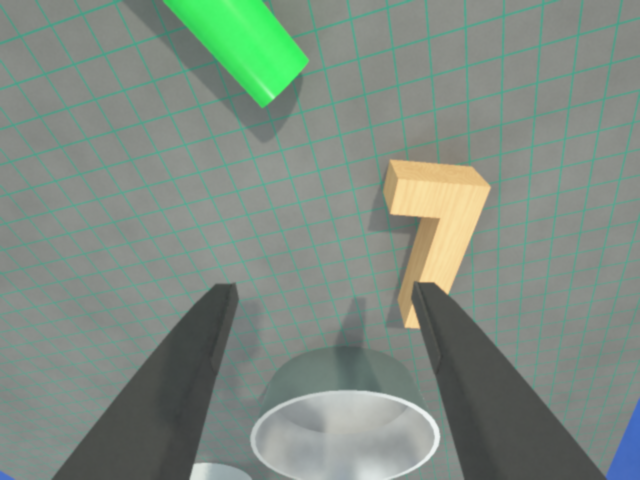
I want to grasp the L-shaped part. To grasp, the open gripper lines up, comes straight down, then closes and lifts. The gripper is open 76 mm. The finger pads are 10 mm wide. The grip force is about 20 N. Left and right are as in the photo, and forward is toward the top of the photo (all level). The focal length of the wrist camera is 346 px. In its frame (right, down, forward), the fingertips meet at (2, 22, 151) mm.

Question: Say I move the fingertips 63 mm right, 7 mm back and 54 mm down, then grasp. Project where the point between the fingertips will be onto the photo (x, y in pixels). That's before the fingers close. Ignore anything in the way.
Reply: (433, 236)

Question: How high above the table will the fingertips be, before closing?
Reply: 9 mm

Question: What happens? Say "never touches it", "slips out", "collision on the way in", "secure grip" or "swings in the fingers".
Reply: secure grip
